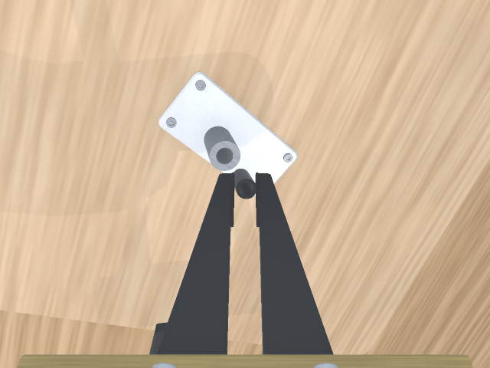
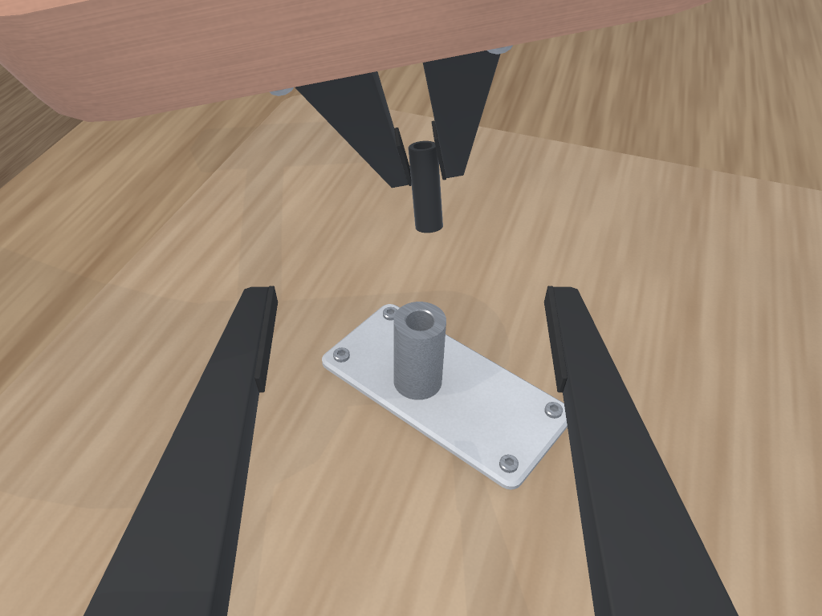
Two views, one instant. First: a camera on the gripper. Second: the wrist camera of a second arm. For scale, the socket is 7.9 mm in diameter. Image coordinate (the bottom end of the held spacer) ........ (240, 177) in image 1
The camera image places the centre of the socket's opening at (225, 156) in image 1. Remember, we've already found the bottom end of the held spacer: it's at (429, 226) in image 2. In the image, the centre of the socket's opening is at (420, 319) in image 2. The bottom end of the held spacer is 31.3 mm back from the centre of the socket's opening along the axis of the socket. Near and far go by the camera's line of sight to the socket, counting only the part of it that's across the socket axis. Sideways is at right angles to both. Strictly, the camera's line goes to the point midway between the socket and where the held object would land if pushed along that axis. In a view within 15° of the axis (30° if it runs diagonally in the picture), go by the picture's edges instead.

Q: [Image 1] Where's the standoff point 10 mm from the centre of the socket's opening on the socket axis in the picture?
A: (228, 163)
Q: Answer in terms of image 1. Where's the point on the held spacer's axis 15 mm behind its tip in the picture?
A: (244, 185)
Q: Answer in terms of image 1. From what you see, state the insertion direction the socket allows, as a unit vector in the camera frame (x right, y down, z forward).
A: [-0.20, -0.40, 0.90]
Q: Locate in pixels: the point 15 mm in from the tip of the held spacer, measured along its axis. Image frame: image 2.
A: (424, 170)
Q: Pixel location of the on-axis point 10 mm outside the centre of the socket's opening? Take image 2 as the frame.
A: (420, 293)
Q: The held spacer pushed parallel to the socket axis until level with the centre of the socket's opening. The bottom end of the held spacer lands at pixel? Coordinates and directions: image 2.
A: (425, 314)
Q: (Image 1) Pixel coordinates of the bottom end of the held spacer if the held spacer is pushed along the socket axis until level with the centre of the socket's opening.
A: (228, 151)
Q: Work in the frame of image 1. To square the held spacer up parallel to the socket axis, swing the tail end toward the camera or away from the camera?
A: Away
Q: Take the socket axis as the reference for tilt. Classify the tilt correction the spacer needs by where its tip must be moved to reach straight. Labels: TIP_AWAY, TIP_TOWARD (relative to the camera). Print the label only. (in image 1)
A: TIP_TOWARD
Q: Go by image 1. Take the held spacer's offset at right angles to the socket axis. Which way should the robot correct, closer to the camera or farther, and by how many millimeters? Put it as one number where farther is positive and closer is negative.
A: +1 mm
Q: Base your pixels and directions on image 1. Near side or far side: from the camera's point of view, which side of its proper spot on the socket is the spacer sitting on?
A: Near side
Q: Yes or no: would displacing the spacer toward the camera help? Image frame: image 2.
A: Yes
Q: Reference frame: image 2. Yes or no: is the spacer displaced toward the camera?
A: No
